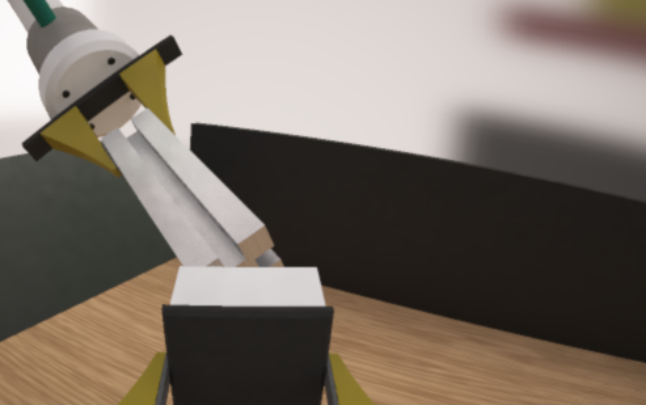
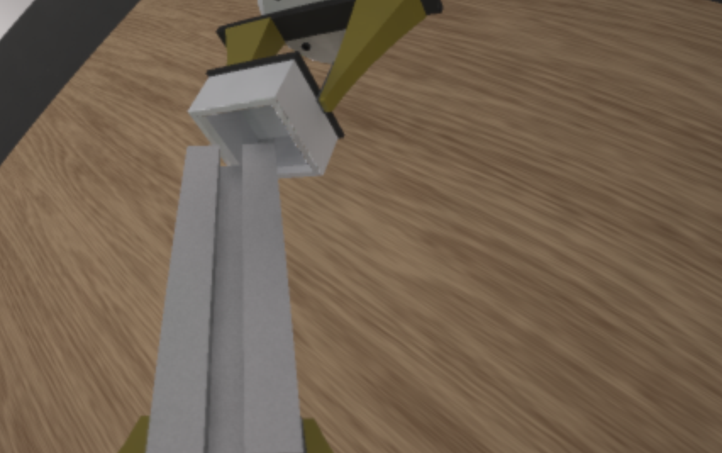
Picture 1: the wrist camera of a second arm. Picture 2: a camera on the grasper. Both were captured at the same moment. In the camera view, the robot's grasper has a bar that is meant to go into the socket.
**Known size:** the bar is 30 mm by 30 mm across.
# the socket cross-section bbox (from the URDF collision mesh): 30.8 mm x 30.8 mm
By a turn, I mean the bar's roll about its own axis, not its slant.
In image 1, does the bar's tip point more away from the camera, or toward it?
toward
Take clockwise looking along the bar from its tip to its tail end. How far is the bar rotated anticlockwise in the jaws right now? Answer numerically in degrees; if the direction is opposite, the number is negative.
-4
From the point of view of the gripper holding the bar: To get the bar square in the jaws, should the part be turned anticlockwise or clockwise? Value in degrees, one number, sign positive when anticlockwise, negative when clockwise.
-4
